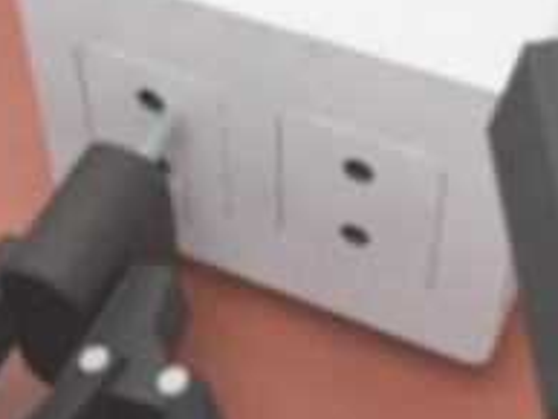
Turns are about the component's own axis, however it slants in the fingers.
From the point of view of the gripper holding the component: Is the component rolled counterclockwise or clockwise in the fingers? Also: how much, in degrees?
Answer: 13° clockwise
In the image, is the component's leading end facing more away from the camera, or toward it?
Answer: Away
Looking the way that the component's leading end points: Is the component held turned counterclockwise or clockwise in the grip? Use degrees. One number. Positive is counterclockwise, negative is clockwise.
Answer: -13
